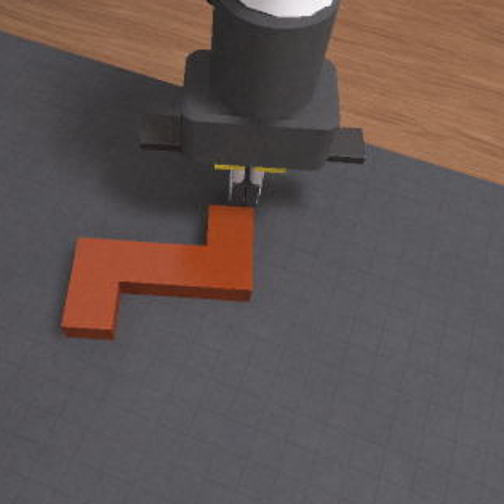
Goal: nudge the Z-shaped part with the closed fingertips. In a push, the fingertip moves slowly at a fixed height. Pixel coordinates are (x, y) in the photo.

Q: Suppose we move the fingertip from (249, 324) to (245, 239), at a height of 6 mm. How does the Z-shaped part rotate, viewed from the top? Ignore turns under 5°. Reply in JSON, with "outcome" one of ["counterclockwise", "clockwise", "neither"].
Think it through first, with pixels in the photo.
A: In the photo, it goes mostly up.
The center of mass is at (163, 269).
The push's line passes right of the center of mass.
Pushing up, right of the center of mass, turns it counterclockwise.
Answer: {"outcome": "counterclockwise"}
